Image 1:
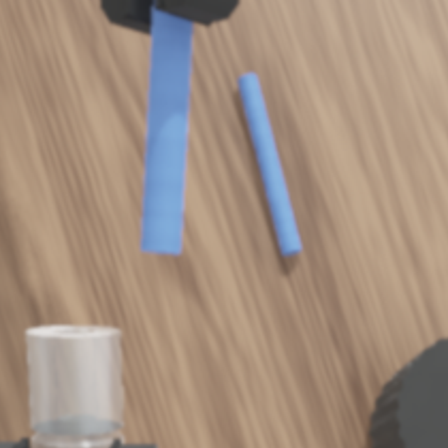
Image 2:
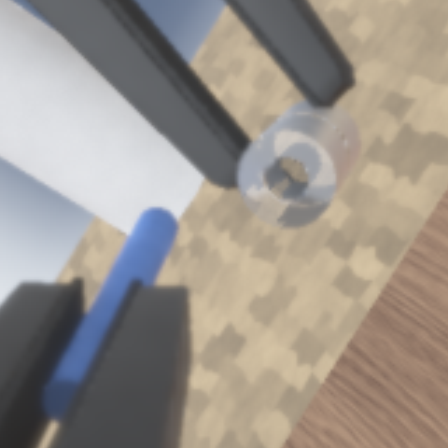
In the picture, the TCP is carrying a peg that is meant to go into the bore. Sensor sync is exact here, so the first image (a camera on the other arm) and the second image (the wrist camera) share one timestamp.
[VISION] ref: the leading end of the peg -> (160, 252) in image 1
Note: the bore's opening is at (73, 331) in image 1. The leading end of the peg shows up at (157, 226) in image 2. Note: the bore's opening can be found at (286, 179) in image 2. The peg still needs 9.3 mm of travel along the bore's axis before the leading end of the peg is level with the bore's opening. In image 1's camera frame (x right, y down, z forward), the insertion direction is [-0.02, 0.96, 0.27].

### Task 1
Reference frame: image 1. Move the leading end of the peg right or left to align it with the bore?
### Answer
left

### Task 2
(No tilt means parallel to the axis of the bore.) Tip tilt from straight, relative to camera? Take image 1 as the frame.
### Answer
7° toward the camera.

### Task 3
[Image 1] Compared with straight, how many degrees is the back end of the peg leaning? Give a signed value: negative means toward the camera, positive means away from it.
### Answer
+7°

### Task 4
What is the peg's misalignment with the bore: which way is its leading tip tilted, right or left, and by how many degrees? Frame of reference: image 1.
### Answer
Left, 4 degrees

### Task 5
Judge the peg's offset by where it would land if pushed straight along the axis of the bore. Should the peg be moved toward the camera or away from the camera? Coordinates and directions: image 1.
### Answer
away from the camera

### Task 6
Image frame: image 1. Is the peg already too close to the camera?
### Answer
Yes
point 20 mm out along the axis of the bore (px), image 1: (66, 147)
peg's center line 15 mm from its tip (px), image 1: (168, 107)
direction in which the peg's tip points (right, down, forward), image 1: [-0.07, 0.99, 0.14]
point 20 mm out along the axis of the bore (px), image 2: (253, 221)
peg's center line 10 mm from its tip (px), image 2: (139, 263)
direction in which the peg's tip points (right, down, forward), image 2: [0.05, -0.45, 0.89]
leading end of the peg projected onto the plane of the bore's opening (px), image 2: (178, 207)
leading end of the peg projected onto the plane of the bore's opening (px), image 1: (162, 338)

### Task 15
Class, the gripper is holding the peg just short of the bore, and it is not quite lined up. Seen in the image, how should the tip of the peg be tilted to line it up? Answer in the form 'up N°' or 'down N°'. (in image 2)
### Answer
down 8°

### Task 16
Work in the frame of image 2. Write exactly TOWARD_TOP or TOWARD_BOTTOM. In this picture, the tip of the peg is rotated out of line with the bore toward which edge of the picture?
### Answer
TOWARD_TOP
